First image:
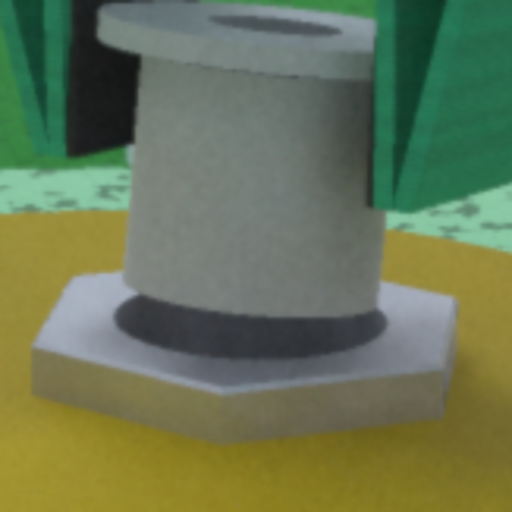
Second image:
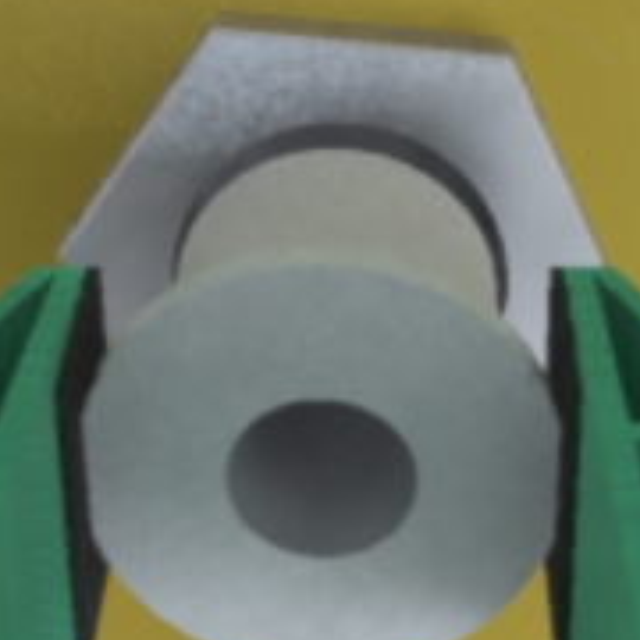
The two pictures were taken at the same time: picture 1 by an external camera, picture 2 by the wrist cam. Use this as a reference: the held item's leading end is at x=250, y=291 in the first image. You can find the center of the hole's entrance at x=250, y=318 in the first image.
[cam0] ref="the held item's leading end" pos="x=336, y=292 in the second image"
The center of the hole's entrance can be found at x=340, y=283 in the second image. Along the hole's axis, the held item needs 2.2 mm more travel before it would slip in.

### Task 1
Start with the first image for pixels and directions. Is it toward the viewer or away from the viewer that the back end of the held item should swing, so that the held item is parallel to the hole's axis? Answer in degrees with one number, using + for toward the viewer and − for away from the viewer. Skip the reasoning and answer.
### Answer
6.1
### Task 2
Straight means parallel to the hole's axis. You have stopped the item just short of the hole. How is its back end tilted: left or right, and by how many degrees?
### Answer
Right, 4.0°
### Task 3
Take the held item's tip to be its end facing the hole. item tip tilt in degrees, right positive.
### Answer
-4.0
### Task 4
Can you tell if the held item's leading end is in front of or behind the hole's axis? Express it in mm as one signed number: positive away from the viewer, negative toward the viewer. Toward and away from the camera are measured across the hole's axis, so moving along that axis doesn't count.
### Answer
0
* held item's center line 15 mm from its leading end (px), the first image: x=269, y=94
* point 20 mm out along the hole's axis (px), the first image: x=256, y=59
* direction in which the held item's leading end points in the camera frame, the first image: [-0.10, 0.97, 0.22]
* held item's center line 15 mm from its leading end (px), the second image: x=325, y=427
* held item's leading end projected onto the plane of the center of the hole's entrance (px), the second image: x=338, y=279
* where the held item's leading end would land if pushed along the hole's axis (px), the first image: x=250, y=319
